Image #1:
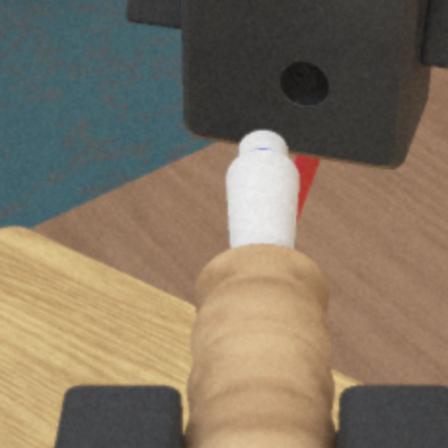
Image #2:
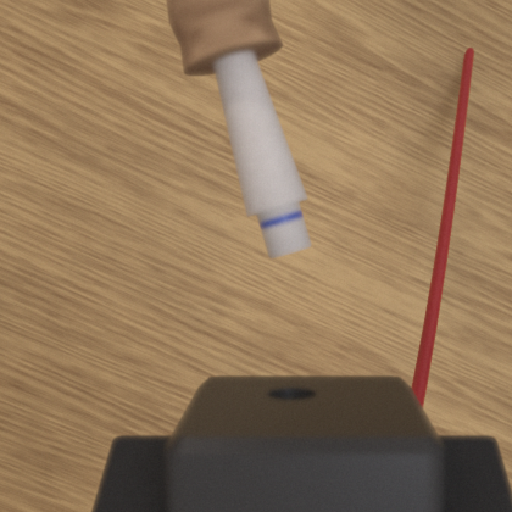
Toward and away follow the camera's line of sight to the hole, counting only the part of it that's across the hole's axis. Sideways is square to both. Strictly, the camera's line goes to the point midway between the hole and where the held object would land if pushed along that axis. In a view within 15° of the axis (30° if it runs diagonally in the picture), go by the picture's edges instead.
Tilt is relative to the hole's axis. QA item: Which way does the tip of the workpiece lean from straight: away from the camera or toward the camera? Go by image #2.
The tip leans 1.5° toward the camera.

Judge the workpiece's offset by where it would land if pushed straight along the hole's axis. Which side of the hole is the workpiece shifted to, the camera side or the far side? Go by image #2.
The camera side, 1.4 mm.

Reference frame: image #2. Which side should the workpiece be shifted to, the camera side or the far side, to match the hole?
The far side, 1.4 mm.

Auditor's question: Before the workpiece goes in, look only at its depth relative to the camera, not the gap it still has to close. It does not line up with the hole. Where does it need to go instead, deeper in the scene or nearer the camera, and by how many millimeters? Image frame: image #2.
Deeper in the scene, 1.4 mm

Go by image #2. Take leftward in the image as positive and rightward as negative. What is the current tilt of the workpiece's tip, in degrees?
-16.4°
